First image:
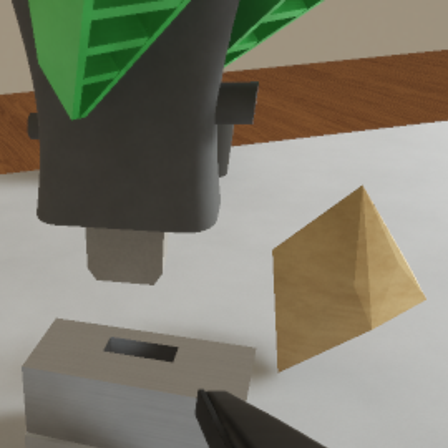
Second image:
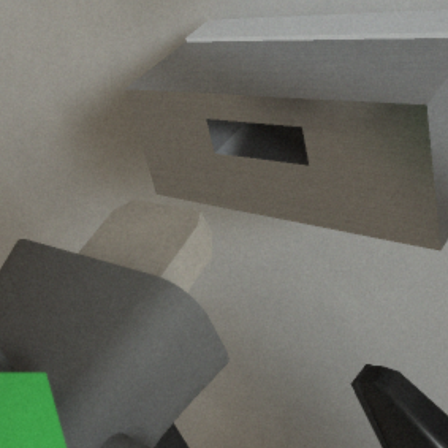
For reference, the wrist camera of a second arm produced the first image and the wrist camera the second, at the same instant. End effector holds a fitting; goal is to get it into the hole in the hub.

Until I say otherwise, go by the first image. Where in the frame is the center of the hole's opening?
(140, 349)

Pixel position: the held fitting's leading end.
(127, 276)

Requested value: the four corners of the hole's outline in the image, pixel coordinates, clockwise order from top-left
(110, 336), (178, 347), (173, 362), (102, 351)

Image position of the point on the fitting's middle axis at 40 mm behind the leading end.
(126, 100)

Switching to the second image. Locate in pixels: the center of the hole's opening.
(255, 141)

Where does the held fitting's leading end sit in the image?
(172, 216)

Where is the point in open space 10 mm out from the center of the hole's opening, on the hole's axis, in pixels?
(225, 171)

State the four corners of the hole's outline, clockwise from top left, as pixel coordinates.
(206, 118), (302, 127), (309, 165), (214, 153)

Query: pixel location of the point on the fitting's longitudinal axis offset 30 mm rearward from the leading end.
(65, 357)

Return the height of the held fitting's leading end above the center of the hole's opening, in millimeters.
21 mm

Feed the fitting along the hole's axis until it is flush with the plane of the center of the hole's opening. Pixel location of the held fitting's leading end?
(238, 150)

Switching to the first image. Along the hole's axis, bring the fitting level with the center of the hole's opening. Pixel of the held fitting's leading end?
(123, 351)

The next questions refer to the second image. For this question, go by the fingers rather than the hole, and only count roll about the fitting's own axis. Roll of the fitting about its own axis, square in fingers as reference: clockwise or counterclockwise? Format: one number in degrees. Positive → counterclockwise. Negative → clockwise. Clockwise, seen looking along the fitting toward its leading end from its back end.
+32

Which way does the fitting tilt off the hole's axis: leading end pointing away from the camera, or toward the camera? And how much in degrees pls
toward, 7°

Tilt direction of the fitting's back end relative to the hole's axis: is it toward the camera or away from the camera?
away

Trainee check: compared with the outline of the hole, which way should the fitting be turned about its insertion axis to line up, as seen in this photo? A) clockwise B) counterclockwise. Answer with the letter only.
A

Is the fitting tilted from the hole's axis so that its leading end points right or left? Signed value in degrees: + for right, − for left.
-7

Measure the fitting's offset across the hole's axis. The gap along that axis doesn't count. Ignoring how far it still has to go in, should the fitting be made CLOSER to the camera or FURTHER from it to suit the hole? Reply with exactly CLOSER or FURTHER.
CLOSER

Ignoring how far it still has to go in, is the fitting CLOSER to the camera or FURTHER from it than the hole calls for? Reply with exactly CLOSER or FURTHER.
FURTHER

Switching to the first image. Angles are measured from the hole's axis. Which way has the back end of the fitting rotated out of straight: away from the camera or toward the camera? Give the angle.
Toward the camera, 9°

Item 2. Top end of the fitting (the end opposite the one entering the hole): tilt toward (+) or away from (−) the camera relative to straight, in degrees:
9°
